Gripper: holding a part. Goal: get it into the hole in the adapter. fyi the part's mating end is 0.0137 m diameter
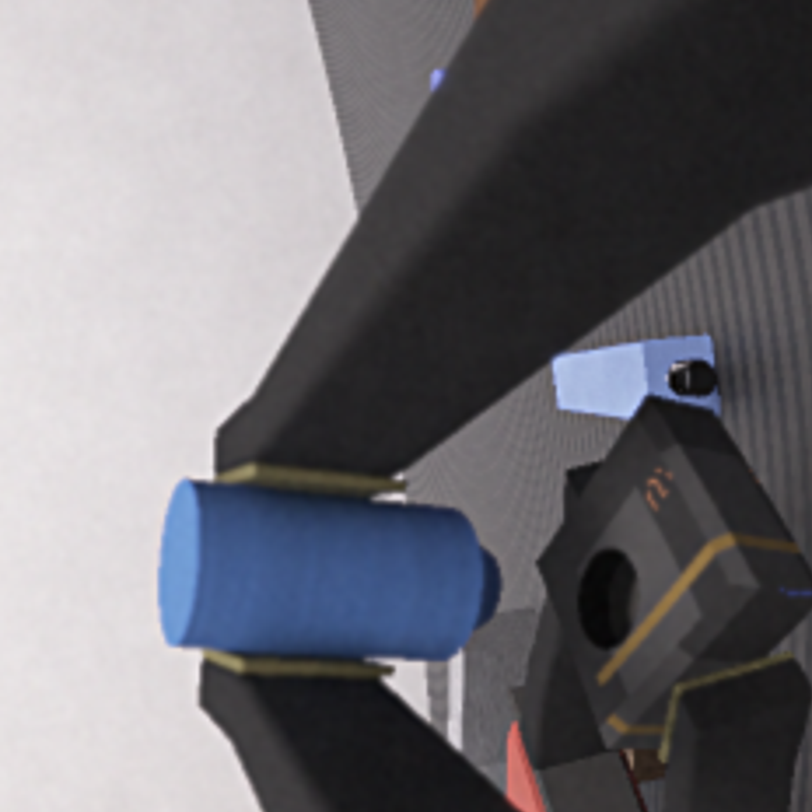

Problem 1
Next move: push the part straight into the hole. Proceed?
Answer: Yes. It's lined up and straight, so guide it straight in.

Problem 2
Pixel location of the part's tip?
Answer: [481, 588]

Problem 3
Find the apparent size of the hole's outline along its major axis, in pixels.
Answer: 103 px

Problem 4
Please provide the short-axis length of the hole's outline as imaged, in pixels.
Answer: 61 px

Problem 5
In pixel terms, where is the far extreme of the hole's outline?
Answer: [578, 596]

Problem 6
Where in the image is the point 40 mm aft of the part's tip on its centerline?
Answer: [190, 563]

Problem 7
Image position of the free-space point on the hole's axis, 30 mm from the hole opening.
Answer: [428, 583]

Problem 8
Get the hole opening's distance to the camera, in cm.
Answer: 14.2 cm

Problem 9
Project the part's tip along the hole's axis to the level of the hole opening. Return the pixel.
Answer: [609, 598]
